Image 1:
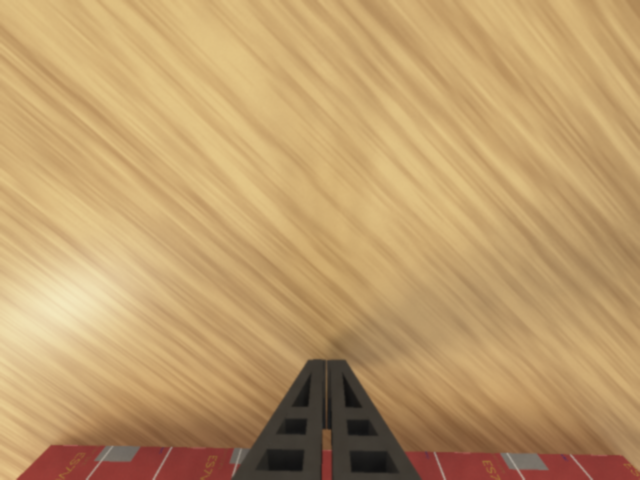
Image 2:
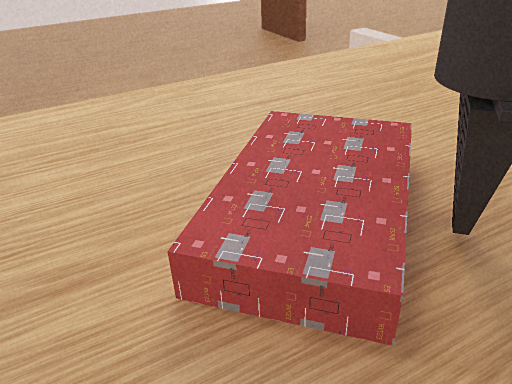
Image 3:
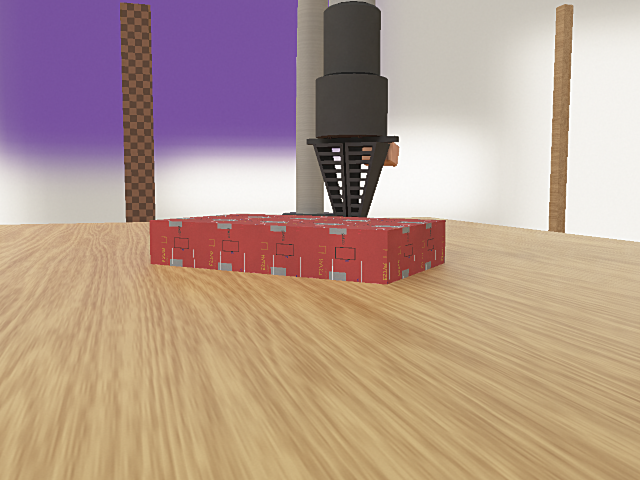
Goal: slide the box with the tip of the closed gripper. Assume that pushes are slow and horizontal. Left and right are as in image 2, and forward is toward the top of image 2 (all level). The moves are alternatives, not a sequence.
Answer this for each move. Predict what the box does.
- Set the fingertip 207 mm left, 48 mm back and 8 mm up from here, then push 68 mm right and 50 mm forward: It slides, and turns counterclockwise by about 10° (seen from above).
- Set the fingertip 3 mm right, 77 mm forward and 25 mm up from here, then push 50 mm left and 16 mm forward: It slides, and turns counterclockwise by about 15° (seen from above).
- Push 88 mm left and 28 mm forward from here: It slides along with almost no turn.
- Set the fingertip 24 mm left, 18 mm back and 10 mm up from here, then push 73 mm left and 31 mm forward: It slides, and turns clockwise by about 5° (seen from above).
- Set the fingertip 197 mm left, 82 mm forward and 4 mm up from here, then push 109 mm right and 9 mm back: It slides, and turns clockwise by about 25° (seen from above).
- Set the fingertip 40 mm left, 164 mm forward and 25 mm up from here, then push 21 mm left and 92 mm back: It slides, and turns clockwise by about 5° (seen from above).
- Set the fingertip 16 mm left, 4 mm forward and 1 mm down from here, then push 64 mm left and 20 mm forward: It slides along with almost no turn.
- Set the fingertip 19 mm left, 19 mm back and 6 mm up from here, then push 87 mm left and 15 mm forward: It slides, and turns clockwise by about 20° (seen from above).
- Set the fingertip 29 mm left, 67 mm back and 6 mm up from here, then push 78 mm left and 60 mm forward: It slides, and turns clockwise by about 15° (seen from above).
